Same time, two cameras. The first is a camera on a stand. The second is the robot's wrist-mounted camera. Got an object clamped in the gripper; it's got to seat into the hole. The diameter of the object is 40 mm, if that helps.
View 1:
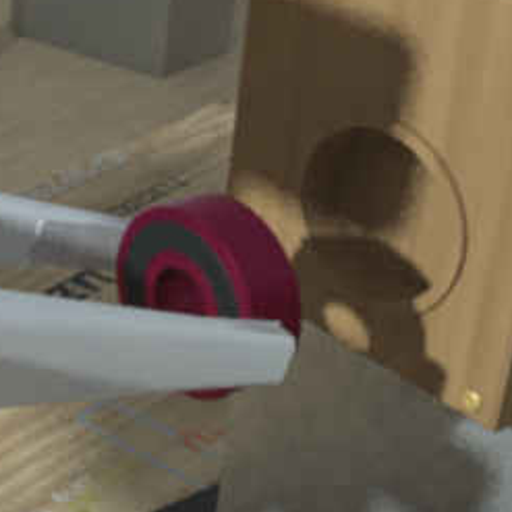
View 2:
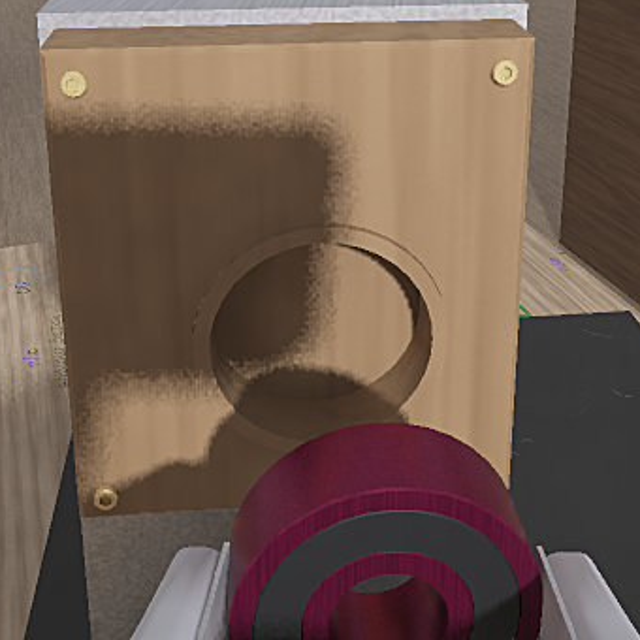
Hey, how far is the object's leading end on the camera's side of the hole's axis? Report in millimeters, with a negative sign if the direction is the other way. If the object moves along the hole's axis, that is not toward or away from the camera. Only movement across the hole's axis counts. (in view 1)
0
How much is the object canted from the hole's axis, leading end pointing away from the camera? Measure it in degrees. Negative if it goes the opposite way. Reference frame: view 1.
0
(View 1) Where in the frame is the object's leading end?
(226, 287)
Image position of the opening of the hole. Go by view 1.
(370, 215)
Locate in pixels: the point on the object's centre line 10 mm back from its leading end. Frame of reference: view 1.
(190, 300)
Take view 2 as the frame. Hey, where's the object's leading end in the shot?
(374, 547)
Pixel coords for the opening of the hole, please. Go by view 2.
(322, 345)
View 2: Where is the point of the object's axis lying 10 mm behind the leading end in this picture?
(385, 605)
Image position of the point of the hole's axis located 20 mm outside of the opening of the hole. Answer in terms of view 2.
(332, 412)
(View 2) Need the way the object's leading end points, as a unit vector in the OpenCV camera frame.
[-0.10, -0.28, 0.96]
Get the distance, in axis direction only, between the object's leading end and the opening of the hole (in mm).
46
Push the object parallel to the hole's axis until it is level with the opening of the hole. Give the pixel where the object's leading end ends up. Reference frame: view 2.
(340, 361)
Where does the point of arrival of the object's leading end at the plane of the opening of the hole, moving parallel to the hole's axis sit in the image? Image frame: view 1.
(380, 235)
